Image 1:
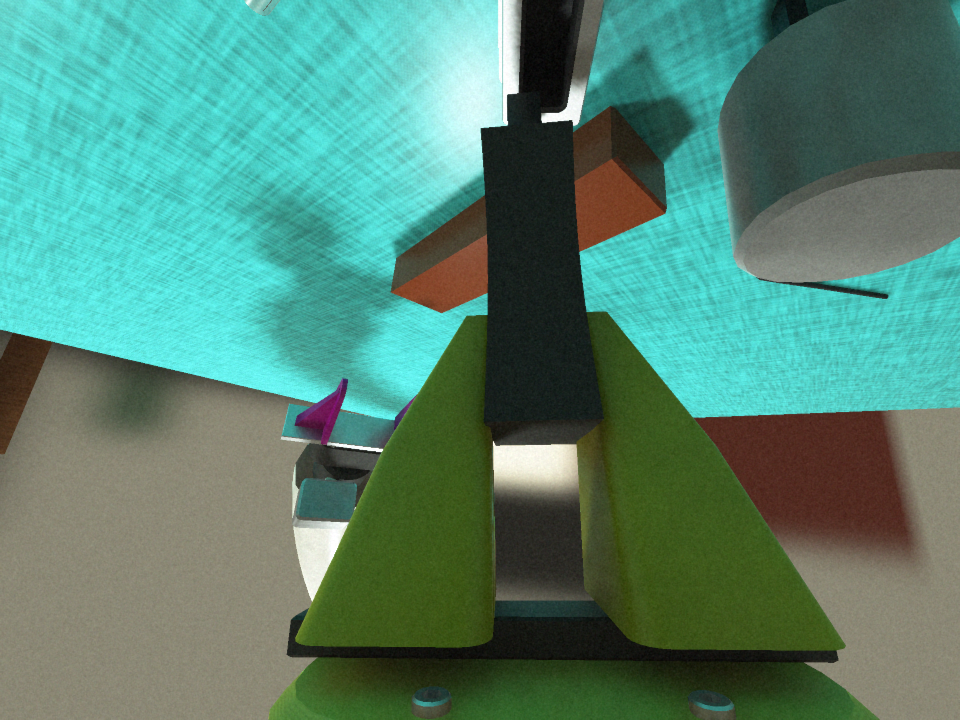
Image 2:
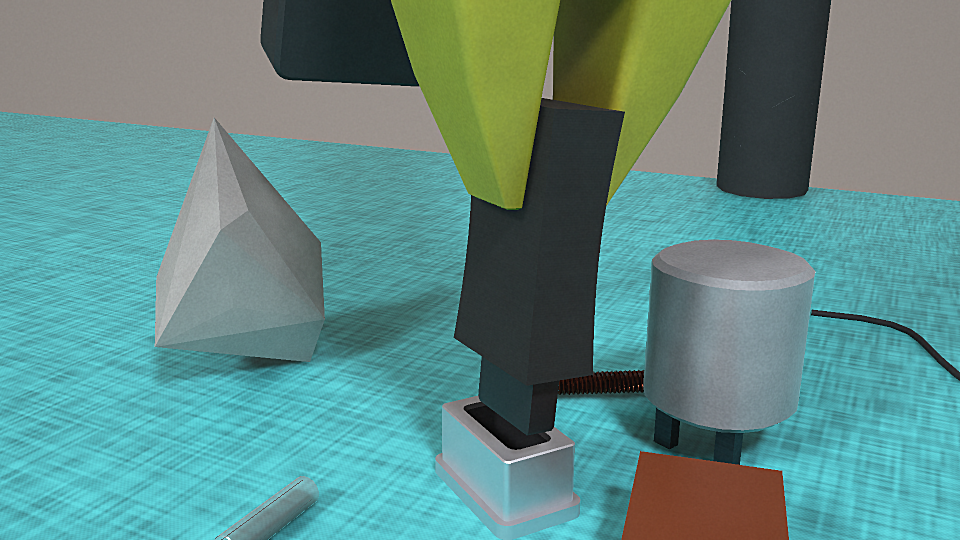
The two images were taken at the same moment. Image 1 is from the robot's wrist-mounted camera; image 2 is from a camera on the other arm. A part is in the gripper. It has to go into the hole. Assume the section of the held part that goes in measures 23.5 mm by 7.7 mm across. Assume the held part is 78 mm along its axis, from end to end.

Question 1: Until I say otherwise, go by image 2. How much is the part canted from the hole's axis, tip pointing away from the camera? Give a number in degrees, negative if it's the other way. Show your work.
If it were straight, the part would be seen about 63° from end-on
It's seen about 66° from end-on
Its rear end leans 66 - 63 = 3° away from the camera, so its tip points toward the camera
=> -3
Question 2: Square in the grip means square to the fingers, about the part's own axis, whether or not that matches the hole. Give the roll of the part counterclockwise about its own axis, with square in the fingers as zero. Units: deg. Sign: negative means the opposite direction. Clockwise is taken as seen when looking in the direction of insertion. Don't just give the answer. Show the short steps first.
Across its tip, its midline runs from (502, 417) to (526, 412)
Square in the fingers, that would run from (501, 416) to (526, 413)
So it's rolled about 2° counterclockwise
=> +2
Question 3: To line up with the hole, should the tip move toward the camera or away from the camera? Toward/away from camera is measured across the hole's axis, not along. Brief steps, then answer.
Image 2: tip at (514, 414), hole at (505, 422)
Image 1: tip at (522, 132), hole at (547, 59)
Let g be the gap along the axis, d the offset away from image 2's camera, and s the offset to the right in image 2
s ≈ 2.3 mm
In image 2 it looks 2.0 mm out along the axis: 0.89 g + 0.46 d = 2.0
In image 1 it looks 15.2 mm out along the axis: 0.58 g - 0.67 d + 0.46 s = 15.2
Solving: g = 9.1 mm, d = -13.2 mm
=> away
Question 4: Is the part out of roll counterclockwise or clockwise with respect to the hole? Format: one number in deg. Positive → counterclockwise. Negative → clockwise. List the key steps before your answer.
Across its tip, its midline runs from (502, 417) to (526, 412)
Matched to the hole, that would run from (501, 416) to (526, 413)
So it's rolled about 2° counterclockwise
=> +2
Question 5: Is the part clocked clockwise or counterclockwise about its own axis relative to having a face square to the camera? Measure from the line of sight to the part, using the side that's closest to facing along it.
counterclockwise
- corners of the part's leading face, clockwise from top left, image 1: (507, 94), (538, 91), (535, 164), (509, 166)
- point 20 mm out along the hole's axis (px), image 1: (544, 124)
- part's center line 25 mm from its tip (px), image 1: (526, 212)
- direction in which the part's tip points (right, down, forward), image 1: [-0.01, -0.95, 0.32]
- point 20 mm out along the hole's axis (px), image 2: (506, 354)
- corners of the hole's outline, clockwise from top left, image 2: (464, 407), (498, 399), (549, 439), (513, 449)
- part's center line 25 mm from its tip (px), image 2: (523, 321)
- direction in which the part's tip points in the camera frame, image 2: [-0.08, 0.96, 0.25]
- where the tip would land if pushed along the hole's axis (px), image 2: (513, 446)
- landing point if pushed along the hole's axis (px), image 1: (524, 106)
